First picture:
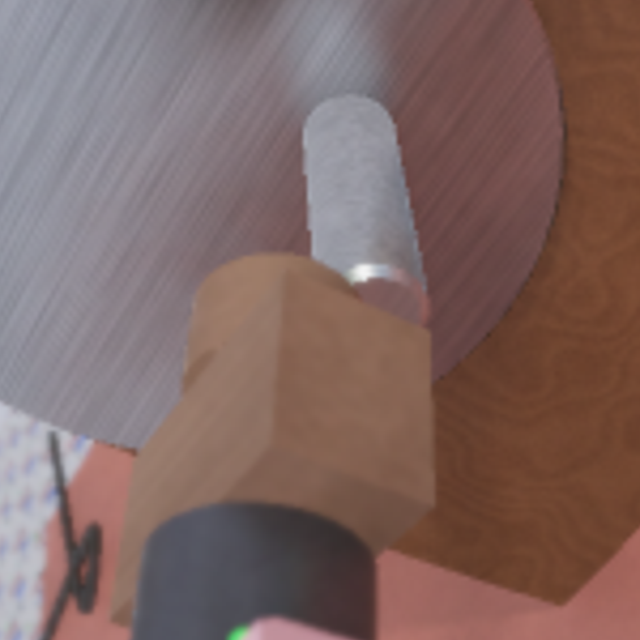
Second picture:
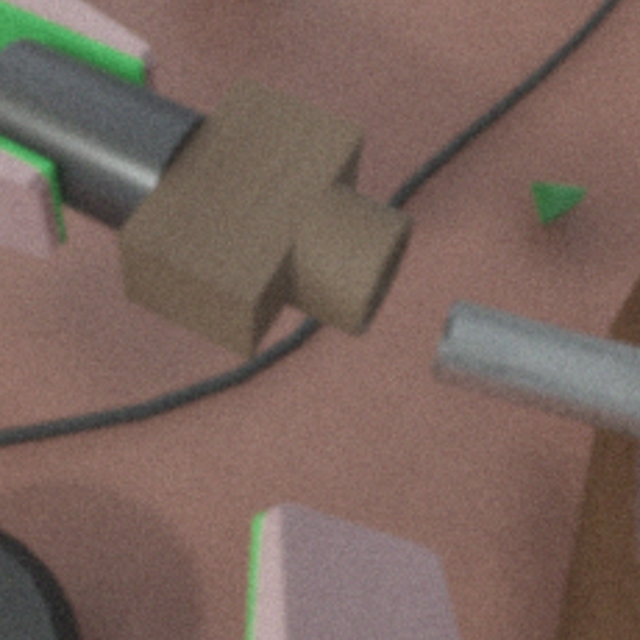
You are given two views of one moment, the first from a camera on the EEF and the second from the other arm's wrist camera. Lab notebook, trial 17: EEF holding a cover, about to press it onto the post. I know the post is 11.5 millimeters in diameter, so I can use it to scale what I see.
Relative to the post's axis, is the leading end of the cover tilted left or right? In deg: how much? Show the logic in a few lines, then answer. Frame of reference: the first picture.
Leading end at x=279, y=314
30 mm back along its center line: x=257, y=586
If it were straight, that would be at x=290, y=550
The difference has a component of 38.4 px left
At about 13.01 px/mm, that's 38.4 / 13.01 = 3.0 mm
Its rear end leans asin(3.0 / 30) = 6° that way, so its leading end points right
So: Right, 6°
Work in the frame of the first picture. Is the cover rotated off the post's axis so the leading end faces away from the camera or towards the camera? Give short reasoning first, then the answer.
If it were straight, the cover would be seen about 37° from end-on
It's seen about 46° from end-on
Its rear end leans 46 - 37 = 9° away from the camera, so its leading end points towards the camera
So: Towards
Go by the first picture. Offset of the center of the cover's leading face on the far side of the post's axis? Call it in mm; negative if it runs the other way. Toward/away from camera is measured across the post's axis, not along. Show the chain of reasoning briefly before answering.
The first picture: leading end at x=279, y=314, post at x=374, y=316
The second picture: leading end at x=387, y=278, post at x=440, y=337
Let g be the gap along the axis, d the offset away from the first picture's camera, and s the offset to the right in the first picture
s ≈ -9.1 mm
In the first picture it looks -1.3 mm out along the axis: 0.61 g + 0.79 d + 0.04 s = -1.3
In the second picture it looks 8.1 mm out along the axis: 1.0 g + 0.04 d + 0.02 s = 8.1
Solving: g = 8.6 mm, d = -7.8 mm
So: -7.8
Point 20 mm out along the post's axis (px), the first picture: x=392, y=449
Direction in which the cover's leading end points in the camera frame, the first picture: [0.00, -0.61, 0.79]
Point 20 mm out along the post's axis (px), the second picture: x=294, y=295
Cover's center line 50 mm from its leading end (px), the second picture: x=48, y=120
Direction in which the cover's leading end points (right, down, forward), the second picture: [0.89, 0.39, -0.21]
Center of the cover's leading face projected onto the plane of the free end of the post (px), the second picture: x=455, y=298
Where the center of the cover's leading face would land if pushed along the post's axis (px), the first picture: x=277, y=262
